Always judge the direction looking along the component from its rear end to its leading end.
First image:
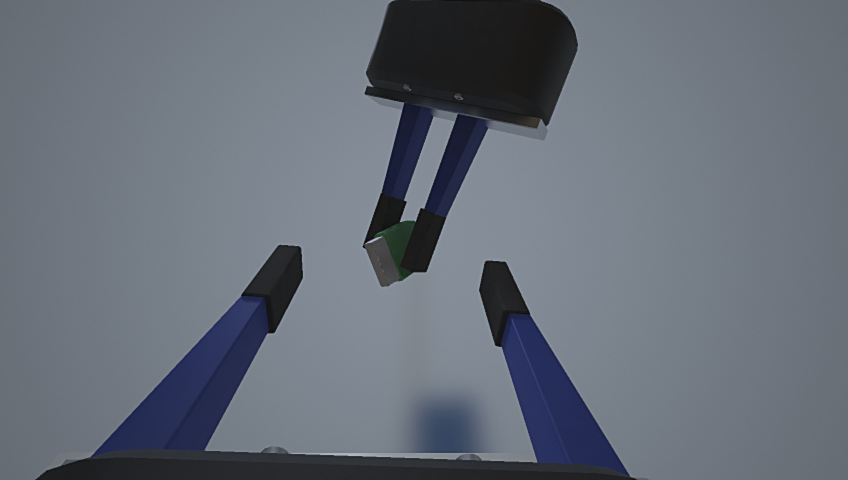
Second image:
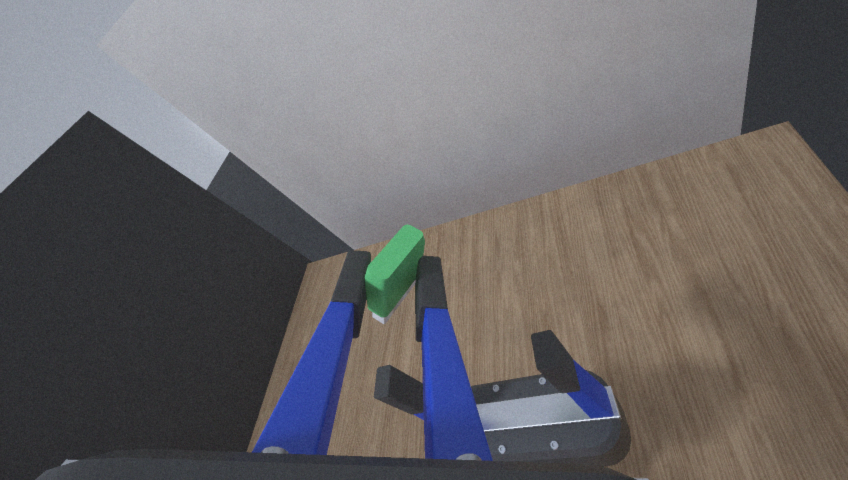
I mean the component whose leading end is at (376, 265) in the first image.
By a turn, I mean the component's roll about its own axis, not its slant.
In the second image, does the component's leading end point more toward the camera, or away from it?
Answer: Away
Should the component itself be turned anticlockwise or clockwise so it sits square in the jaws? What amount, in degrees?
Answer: 31° anticlockwise
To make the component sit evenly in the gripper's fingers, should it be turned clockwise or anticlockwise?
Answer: Anticlockwise
